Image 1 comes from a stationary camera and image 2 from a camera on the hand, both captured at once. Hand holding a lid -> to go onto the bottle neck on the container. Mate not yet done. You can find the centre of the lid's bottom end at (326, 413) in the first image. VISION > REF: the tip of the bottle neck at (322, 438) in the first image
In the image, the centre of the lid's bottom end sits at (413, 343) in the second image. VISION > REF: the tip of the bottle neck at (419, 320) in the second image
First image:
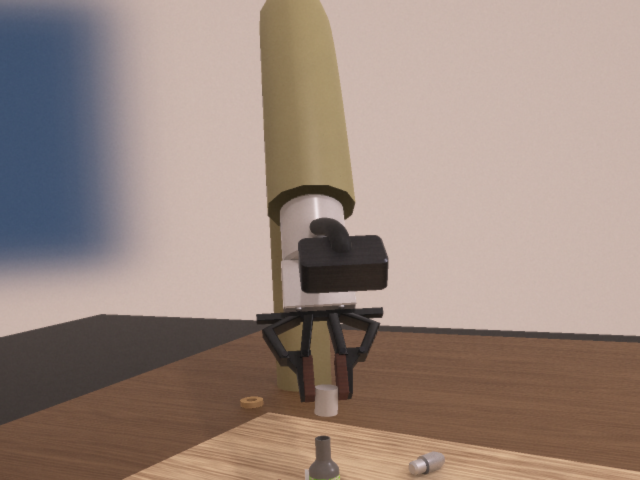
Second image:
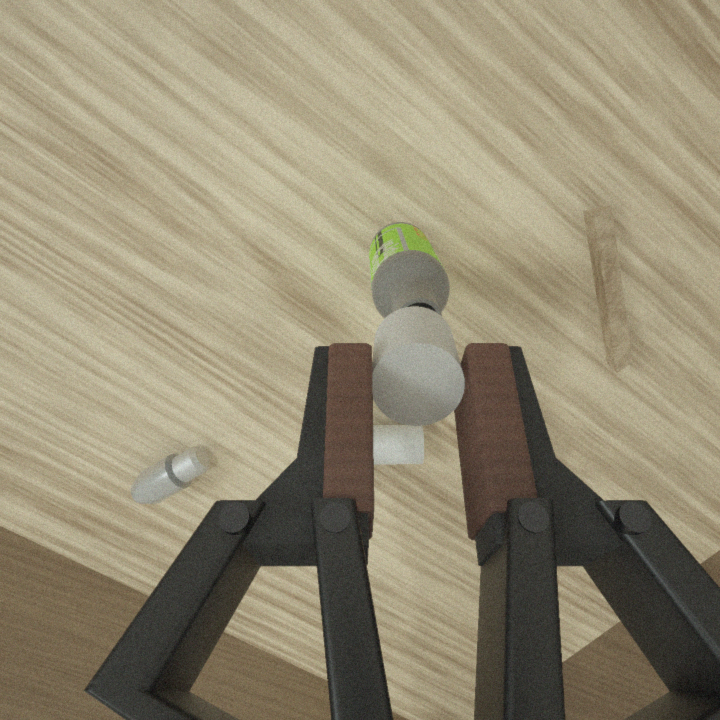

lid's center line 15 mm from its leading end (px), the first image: (326, 394)
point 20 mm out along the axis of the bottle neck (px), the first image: (321, 412)
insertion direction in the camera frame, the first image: [0.04, 1.00, 0.06]
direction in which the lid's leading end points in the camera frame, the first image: [-0.01, 1.00, 0.05]
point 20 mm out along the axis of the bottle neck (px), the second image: (428, 351)
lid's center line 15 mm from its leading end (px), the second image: (416, 373)
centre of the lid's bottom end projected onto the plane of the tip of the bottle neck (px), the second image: (406, 313)
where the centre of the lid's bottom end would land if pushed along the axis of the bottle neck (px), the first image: (327, 438)
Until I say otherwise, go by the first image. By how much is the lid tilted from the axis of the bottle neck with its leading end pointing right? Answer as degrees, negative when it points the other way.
-3.3
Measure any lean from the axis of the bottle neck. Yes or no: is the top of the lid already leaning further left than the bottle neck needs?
no
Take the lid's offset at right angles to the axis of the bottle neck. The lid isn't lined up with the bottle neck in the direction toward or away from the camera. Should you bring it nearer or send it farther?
Farther
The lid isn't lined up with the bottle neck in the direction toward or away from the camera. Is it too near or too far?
Too near
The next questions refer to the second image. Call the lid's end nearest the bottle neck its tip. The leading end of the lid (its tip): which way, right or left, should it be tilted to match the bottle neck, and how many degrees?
Left, 3.3°
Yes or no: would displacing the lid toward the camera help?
No
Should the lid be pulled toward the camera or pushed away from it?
pushed
